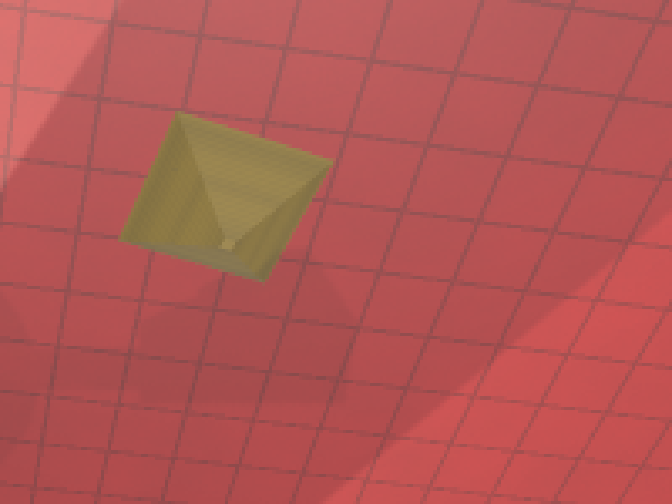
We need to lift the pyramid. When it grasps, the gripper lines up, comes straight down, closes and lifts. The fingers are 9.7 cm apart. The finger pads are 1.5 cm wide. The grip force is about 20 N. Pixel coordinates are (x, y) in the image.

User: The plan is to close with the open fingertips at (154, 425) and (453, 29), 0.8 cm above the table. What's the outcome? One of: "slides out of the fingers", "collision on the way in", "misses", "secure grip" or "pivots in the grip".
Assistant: slides out of the fingers
